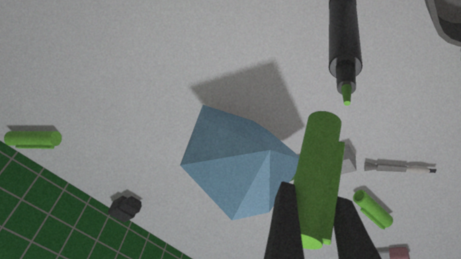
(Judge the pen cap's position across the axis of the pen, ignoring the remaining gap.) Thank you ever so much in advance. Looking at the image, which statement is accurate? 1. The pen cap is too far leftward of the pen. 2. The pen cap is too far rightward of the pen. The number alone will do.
1
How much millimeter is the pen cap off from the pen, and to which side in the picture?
8.5 mm to the left
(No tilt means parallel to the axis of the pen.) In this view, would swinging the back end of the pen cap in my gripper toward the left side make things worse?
Yes
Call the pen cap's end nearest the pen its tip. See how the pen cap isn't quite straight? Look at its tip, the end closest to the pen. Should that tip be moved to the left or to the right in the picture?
Left
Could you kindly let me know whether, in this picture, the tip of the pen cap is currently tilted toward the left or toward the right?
The tip is tilted toward the right.
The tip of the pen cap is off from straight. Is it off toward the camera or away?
toward
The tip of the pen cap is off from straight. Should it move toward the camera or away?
away
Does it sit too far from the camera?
Yes.
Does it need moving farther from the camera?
No.
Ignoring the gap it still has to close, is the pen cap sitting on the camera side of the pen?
No
